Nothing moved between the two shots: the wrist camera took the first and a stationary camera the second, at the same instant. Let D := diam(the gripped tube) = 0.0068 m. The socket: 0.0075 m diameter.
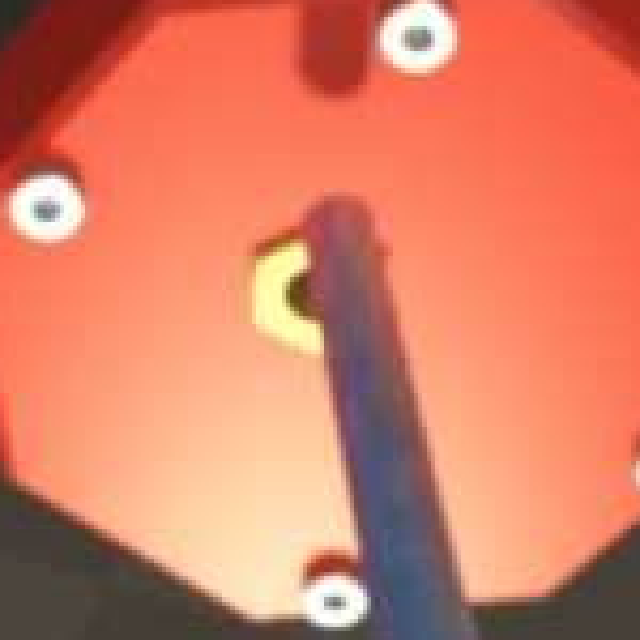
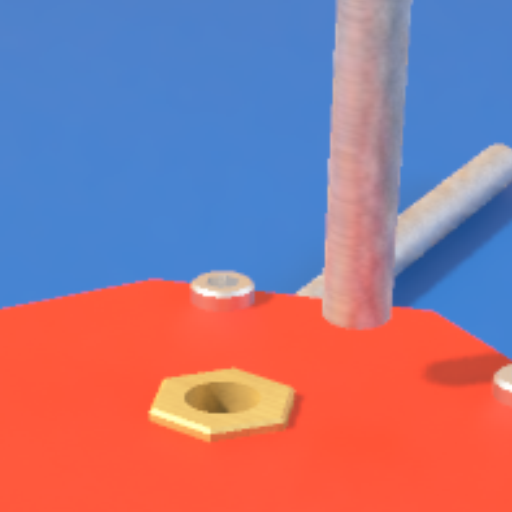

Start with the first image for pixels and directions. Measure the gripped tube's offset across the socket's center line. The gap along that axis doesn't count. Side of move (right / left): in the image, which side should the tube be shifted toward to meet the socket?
Left
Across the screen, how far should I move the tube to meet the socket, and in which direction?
2 mm to the left
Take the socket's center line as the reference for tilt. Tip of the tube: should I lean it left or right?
Right.
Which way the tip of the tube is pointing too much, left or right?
It points too much to the left.
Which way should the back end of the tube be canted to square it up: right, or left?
It should be canted left.
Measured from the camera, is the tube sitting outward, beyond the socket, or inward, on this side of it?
Inward
